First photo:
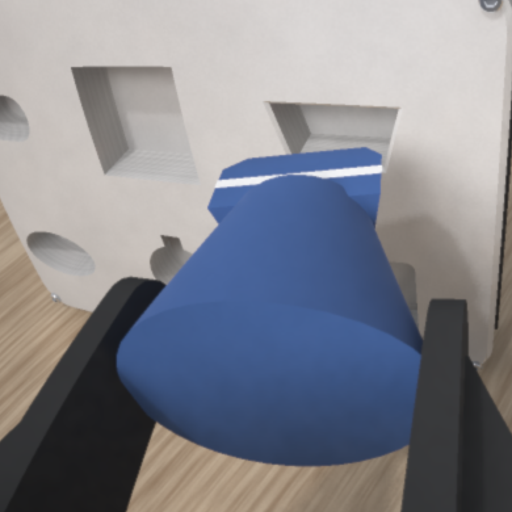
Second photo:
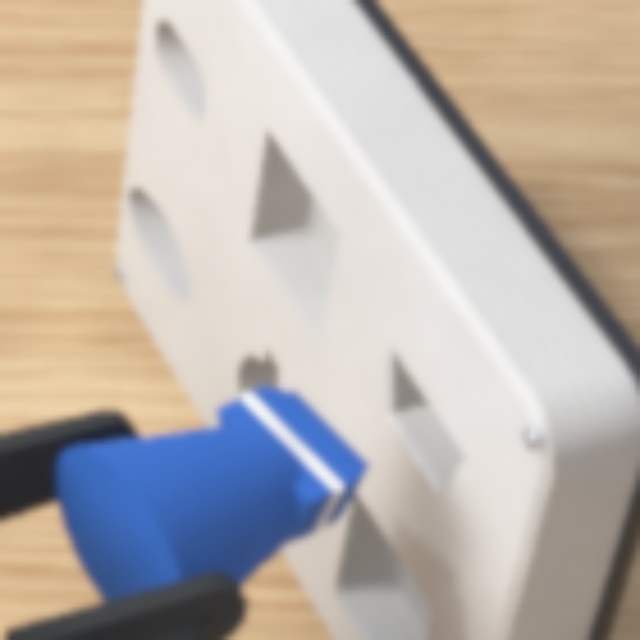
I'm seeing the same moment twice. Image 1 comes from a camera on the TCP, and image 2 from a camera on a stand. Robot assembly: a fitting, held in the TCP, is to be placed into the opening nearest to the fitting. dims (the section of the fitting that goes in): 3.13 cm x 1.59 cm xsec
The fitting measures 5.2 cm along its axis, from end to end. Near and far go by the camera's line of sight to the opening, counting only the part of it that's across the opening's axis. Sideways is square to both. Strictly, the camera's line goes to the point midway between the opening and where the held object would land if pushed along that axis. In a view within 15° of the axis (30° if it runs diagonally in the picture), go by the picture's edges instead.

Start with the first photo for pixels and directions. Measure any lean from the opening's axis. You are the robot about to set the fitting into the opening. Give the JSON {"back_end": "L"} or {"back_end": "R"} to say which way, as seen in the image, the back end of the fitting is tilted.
{"back_end": "R"}
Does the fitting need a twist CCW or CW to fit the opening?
It needs a 4° twist CW.
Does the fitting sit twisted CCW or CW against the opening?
It sits twisted 4° CCW.
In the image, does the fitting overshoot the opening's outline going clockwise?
No.
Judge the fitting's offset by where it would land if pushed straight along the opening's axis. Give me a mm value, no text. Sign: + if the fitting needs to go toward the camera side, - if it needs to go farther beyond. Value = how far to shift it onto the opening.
-5
